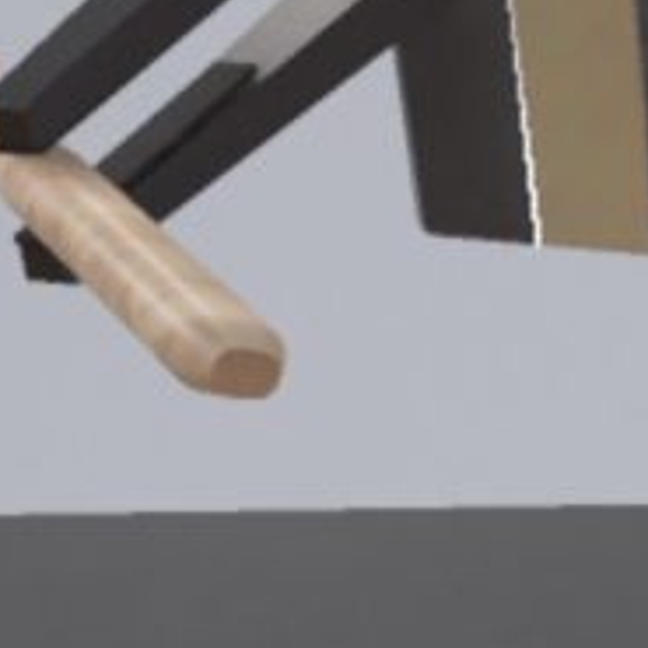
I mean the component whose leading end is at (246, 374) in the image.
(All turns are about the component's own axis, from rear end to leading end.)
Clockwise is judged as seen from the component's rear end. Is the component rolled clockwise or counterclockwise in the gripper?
Counterclockwise
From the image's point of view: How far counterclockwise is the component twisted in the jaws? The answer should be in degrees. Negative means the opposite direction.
-27.3
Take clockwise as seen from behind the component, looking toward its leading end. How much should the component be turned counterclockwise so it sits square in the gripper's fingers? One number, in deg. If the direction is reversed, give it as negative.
-27.3
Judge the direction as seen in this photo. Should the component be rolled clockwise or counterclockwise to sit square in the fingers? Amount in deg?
Counterclockwise, 27.3 deg
